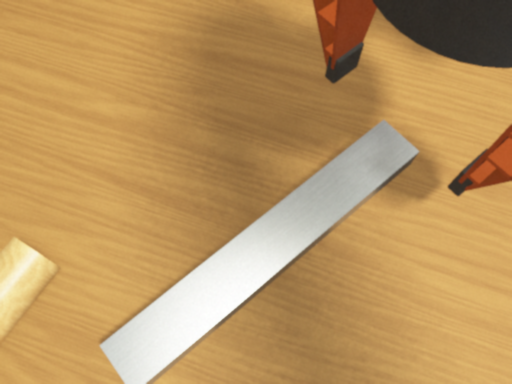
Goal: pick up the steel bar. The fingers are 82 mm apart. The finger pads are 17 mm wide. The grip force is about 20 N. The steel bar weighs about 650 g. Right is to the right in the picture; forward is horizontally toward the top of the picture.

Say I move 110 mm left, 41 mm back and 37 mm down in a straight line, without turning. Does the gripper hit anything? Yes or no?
Yes
